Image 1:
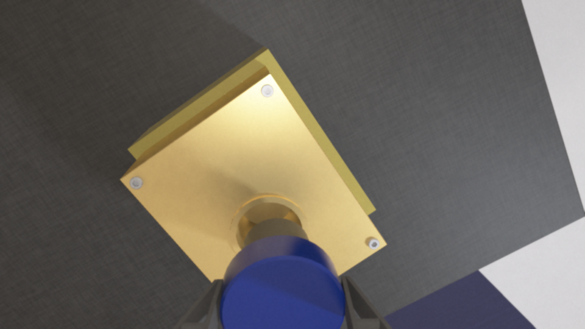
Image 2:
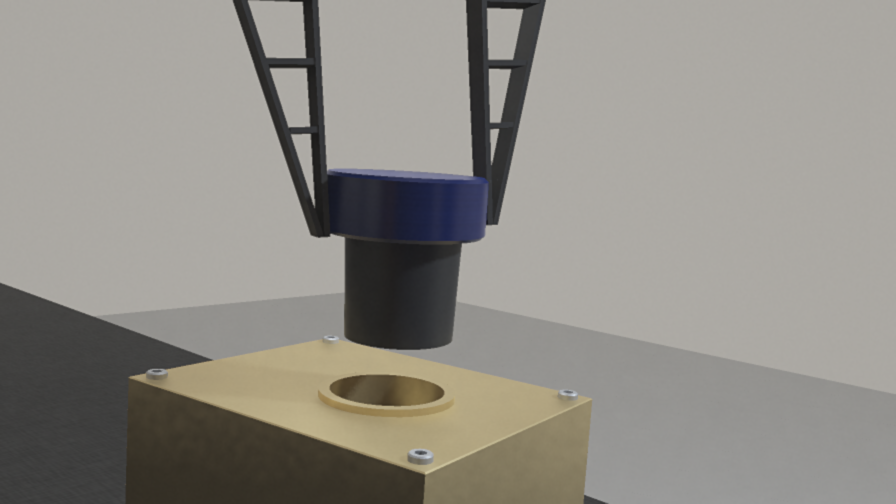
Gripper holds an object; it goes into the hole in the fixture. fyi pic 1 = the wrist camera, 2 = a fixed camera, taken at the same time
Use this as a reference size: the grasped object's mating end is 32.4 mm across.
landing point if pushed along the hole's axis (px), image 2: (395, 389)

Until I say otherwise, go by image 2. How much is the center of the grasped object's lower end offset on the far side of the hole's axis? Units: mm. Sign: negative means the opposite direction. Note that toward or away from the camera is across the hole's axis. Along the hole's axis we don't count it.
0.6
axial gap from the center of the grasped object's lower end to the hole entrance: 15.3 mm
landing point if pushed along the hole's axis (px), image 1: (274, 233)
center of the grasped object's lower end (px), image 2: (398, 336)

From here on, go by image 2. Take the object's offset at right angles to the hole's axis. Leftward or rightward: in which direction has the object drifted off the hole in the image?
Rightward
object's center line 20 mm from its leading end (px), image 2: (402, 266)
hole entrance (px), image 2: (387, 389)
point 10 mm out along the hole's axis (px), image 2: (389, 354)
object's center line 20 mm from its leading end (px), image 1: (279, 272)
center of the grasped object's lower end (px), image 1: (276, 248)
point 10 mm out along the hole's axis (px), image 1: (270, 242)
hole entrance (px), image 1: (269, 233)

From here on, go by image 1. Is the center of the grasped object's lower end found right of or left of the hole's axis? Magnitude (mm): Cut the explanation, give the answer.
2.3 mm right

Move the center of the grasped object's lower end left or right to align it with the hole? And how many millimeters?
2.3 mm left
